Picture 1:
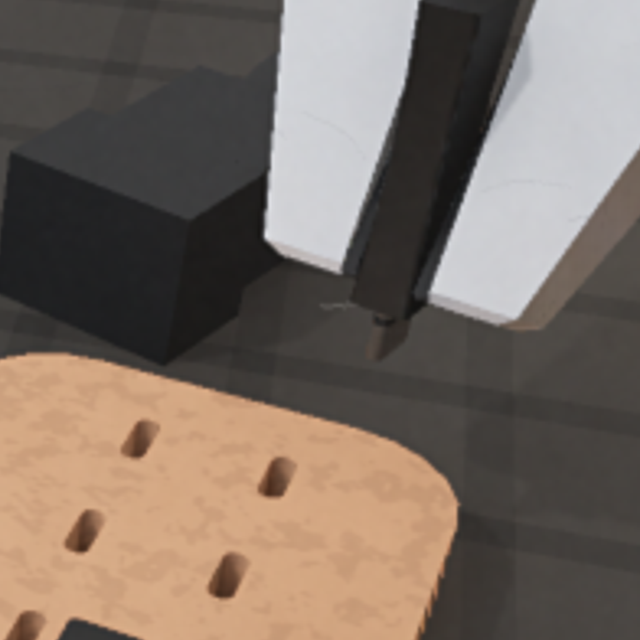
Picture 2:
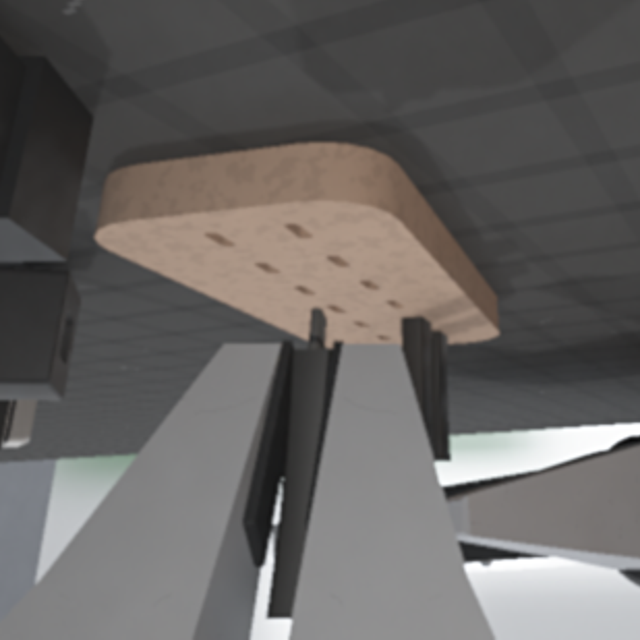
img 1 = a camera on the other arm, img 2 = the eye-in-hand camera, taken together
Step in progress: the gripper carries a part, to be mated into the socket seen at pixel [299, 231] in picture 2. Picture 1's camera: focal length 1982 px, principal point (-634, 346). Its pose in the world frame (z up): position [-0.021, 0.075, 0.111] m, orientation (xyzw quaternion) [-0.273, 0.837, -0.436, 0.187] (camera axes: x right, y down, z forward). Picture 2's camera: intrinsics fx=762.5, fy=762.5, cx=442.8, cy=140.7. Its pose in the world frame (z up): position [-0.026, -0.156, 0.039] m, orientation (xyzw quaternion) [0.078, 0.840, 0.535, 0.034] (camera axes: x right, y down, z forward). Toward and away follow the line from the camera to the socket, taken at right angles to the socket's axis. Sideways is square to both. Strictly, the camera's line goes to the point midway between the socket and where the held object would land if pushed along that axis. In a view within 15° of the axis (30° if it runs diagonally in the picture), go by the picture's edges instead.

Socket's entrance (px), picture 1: (277, 477)
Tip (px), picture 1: (385, 348)
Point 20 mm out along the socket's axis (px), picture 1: (324, 268)
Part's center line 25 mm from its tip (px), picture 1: (458, 50)
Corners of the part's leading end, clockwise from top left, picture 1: (361, 357), (392, 333), (408, 339), (378, 363)
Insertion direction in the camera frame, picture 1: [0.07, 0.83, 0.55]
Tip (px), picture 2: (319, 314)
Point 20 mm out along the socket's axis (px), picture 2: (289, 396)
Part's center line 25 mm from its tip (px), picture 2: (299, 564)
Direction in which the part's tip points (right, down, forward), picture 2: [0.00, -0.88, 0.48]
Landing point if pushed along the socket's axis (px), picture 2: (323, 216)
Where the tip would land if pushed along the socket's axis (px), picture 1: (355, 467)
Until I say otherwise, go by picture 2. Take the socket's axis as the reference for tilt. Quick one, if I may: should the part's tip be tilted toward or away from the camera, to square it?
Toward
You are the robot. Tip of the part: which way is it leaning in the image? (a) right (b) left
a
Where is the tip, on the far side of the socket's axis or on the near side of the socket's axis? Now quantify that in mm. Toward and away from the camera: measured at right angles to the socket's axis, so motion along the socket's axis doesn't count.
Near side, 6 mm
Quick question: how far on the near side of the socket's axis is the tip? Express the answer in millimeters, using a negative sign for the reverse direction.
6
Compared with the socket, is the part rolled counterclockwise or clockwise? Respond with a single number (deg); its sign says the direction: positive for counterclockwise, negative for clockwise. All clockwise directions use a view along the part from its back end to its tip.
-13
